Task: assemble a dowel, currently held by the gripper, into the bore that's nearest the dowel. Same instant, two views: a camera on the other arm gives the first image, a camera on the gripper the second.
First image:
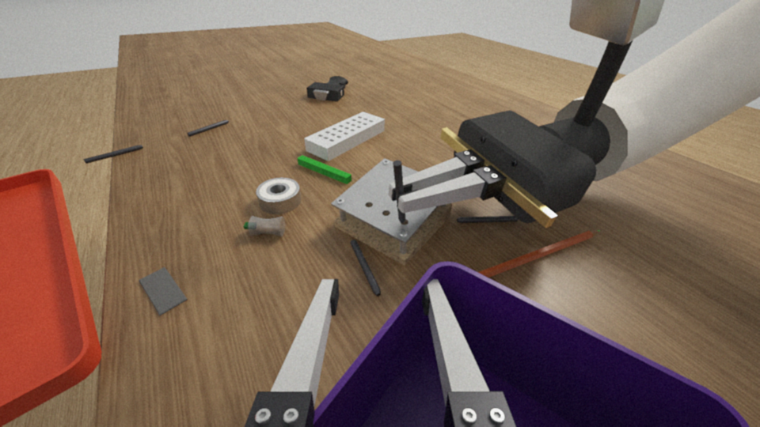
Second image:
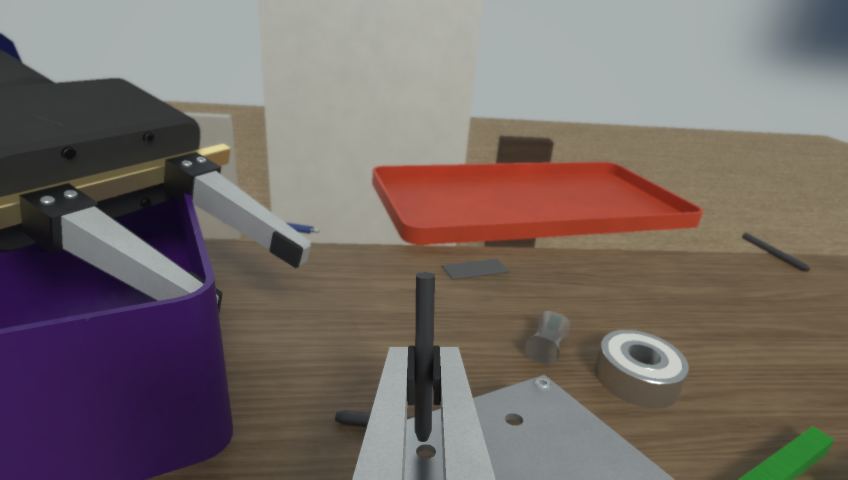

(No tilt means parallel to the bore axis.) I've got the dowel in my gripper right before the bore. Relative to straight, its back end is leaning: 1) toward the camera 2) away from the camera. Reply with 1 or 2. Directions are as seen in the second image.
2

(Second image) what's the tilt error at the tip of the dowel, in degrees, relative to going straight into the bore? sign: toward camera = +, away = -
+4°

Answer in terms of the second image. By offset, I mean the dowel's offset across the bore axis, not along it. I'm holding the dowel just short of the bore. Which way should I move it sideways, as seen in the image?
Right.

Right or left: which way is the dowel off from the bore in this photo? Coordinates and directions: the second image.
It's off to the left.

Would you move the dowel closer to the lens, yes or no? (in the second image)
Yes

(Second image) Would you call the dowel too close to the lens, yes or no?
No
